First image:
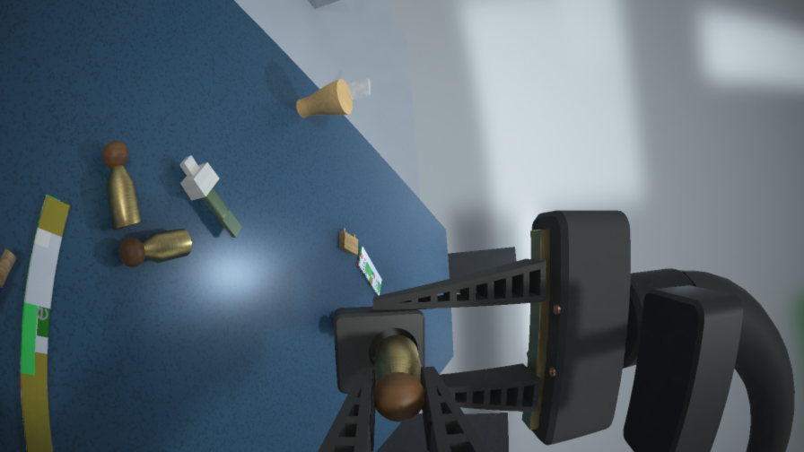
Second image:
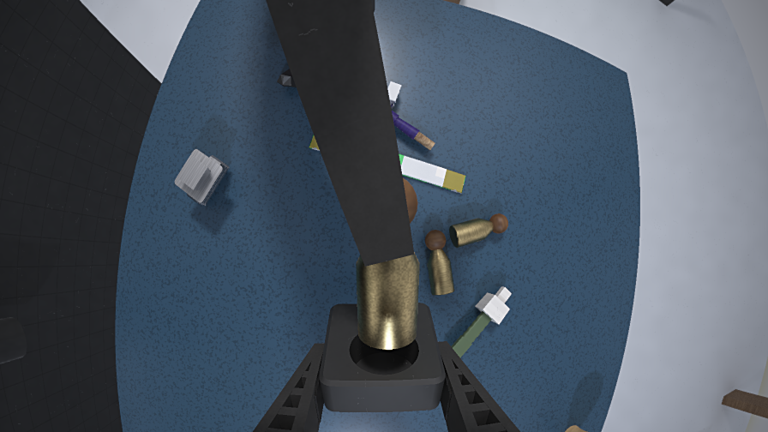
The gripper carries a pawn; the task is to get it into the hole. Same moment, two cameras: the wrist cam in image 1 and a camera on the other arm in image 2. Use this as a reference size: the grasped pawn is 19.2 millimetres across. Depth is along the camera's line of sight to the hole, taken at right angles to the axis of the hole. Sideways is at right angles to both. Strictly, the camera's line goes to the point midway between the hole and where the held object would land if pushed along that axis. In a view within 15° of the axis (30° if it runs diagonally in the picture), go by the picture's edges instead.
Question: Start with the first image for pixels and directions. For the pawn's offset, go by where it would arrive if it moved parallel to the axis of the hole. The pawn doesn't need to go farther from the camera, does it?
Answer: Yes, it does.
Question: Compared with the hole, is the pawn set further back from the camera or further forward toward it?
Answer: Further forward
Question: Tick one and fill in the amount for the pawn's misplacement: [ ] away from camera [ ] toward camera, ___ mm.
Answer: Toward camera, 1 mm
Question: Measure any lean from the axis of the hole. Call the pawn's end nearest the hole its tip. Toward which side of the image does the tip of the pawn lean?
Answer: Right
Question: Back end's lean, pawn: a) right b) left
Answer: b
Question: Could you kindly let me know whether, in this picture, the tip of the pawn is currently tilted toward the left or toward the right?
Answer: The tip is tilted toward the right.
